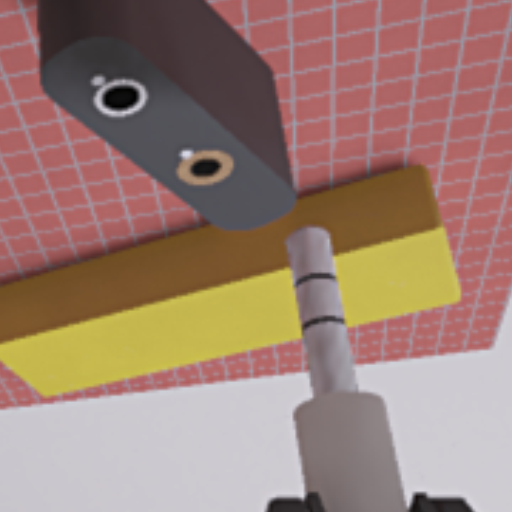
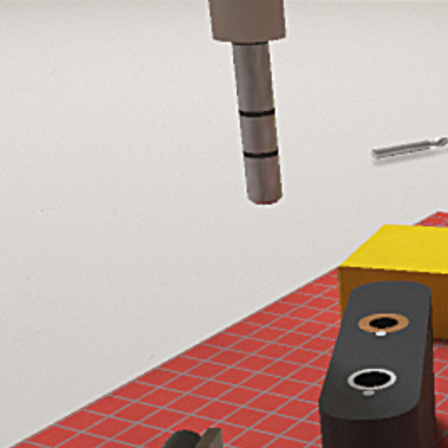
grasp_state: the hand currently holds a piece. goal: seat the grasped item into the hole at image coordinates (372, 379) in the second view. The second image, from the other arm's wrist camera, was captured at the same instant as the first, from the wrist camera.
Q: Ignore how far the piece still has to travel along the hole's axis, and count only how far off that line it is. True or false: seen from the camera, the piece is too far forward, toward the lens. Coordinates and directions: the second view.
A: False

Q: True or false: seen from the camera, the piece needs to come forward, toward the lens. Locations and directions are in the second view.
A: True

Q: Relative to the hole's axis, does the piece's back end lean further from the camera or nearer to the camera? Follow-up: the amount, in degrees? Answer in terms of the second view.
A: 0 degrees
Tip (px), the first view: [306, 234]
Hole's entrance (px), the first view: [120, 98]
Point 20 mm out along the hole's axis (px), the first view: [128, 193]
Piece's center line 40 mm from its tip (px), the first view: [350, 475]
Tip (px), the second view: [265, 201]
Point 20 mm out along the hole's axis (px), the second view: [365, 276]
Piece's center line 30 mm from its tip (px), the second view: [249, 37]
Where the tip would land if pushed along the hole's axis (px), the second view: [279, 339]
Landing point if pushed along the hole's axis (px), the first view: [281, 96]

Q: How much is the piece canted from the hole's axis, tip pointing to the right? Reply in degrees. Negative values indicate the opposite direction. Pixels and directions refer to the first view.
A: 0
